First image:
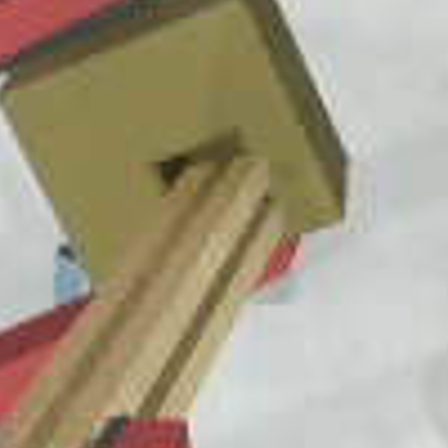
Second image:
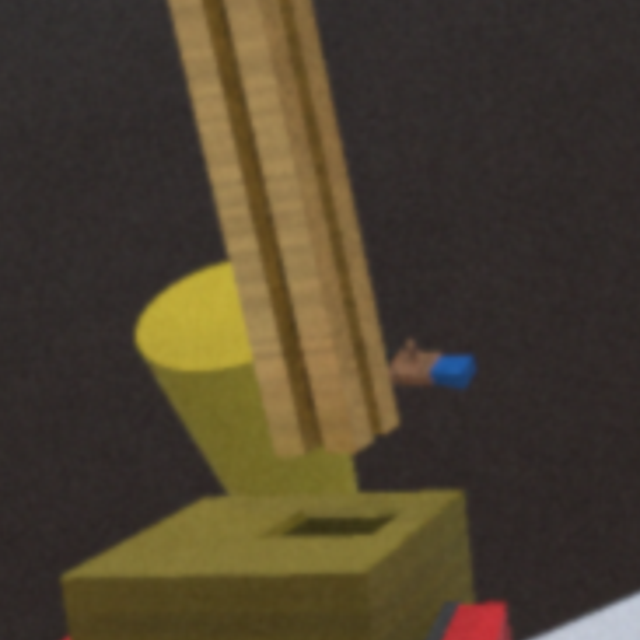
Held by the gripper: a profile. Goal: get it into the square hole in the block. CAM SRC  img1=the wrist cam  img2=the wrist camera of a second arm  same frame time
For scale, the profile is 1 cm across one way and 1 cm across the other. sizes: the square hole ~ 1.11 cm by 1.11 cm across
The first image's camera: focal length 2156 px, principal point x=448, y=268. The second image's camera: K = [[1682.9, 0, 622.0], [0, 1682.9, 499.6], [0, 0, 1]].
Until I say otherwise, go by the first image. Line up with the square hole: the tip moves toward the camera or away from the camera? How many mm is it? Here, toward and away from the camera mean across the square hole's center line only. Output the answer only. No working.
2 mm away

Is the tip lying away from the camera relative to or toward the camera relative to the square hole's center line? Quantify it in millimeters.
2 mm toward

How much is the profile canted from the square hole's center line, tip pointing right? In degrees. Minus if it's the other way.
7

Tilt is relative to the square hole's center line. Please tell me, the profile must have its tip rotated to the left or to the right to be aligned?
To the left.

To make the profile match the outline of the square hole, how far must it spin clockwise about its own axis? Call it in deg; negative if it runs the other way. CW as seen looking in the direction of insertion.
-9

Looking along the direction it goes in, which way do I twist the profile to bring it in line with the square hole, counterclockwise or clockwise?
Twist it 9° counterclockwise.
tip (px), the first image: x=235, y=197
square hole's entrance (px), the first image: x=213, y=188
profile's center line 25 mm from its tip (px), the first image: x=193, y=266
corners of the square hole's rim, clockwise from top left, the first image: x=154, y=166, x=234, y=133, x=270, y=210, x=191, y=241
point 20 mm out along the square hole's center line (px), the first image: x=199, y=244
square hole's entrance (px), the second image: x=335, y=521
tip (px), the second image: x=338, y=440
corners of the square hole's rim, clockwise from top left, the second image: x=267, y=535, x=306, y=510, x=400, y=508, x=366, y=533
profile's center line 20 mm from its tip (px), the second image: x=298, y=260
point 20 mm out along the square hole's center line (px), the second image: x=315, y=338
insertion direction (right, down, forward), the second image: [0.07, 0.97, 0.22]
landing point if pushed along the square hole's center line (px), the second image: x=346, y=513
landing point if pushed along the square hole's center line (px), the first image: x=240, y=175

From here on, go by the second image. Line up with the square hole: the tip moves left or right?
left

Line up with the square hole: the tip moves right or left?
left
